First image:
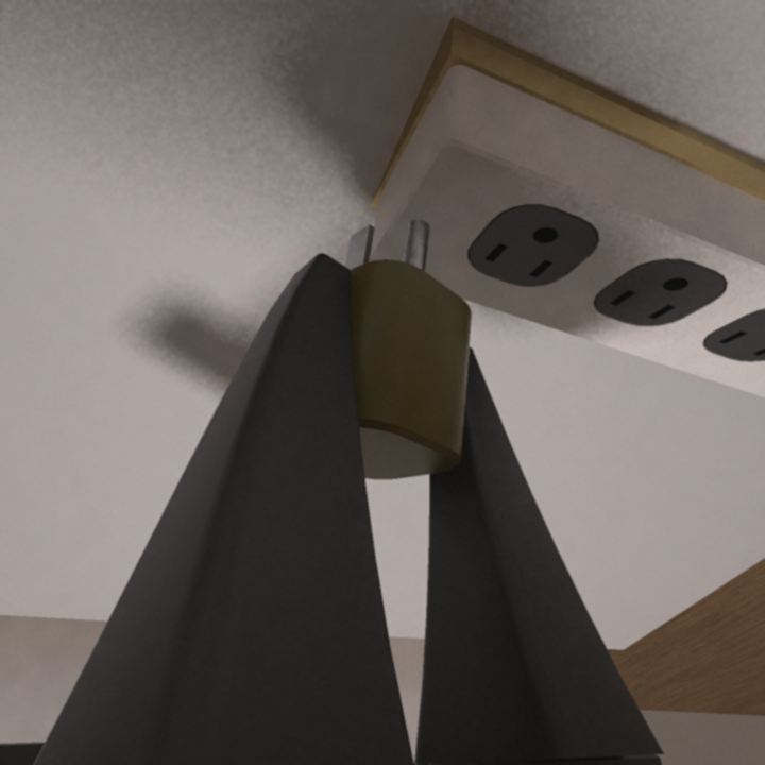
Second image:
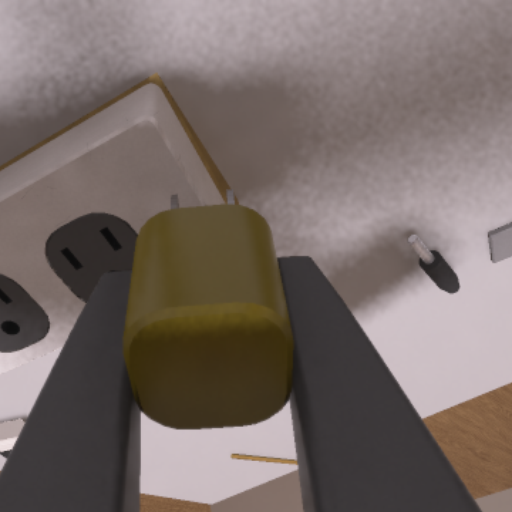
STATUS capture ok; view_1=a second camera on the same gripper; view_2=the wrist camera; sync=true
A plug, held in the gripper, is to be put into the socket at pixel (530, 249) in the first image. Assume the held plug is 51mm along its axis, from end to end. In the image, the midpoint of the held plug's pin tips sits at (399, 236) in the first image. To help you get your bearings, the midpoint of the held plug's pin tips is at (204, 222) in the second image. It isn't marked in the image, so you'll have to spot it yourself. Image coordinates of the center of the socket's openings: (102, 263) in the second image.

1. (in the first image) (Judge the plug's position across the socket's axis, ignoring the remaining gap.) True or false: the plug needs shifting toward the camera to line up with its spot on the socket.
False

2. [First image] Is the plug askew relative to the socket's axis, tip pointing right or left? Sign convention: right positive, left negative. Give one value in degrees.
0.0

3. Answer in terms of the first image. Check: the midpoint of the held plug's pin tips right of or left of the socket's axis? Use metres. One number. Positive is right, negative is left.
-0.0298

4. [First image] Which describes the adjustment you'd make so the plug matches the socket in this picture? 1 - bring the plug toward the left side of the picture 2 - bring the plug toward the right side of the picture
2

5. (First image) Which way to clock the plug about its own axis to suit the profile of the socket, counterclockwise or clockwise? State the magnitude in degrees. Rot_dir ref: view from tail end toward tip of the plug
23.2° counterclockwise

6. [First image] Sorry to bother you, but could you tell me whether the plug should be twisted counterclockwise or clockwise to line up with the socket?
Counterclockwise

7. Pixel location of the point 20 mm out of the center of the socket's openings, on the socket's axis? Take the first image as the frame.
(528, 321)

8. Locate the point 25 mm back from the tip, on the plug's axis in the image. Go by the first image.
(385, 335)

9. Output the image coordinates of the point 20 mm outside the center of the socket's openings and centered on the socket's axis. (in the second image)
(92, 310)

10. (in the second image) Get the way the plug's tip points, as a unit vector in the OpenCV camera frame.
[-0.01, -0.68, 0.73]

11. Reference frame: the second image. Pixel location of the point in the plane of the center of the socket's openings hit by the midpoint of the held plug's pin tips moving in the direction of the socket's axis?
(204, 206)

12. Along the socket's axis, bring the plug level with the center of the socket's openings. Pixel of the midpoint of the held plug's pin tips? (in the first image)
(403, 208)
